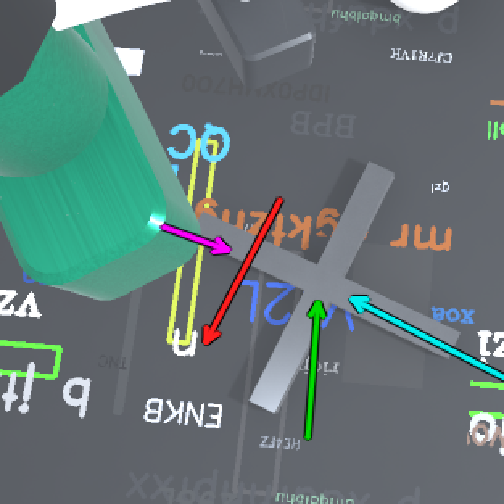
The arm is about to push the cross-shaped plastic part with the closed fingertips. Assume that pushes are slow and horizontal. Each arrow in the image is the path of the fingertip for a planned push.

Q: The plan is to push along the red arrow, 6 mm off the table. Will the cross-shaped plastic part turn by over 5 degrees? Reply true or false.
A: true
